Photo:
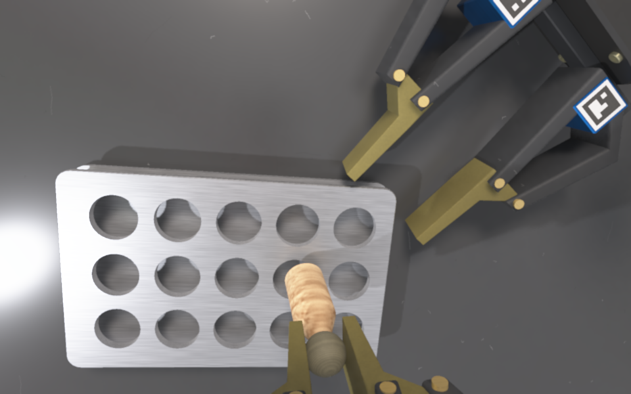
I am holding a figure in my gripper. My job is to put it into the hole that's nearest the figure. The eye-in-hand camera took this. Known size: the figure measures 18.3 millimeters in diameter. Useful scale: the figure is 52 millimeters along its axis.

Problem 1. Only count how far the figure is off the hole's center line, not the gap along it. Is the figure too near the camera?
Yes
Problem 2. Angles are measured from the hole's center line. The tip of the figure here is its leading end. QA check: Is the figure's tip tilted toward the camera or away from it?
The tip is tilted 16.9° toward the camera.
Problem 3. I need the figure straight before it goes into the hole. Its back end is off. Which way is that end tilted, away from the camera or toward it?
Away from the camera.
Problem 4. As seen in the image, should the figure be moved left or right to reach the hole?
Left
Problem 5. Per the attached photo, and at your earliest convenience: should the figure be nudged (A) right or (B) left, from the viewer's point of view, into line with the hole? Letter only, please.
B
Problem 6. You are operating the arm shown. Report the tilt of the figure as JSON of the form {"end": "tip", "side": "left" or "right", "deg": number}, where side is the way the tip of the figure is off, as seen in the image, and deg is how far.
{"end": "tip", "side": "left", "deg": 4.1}
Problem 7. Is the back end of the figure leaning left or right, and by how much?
Right, 4.1°
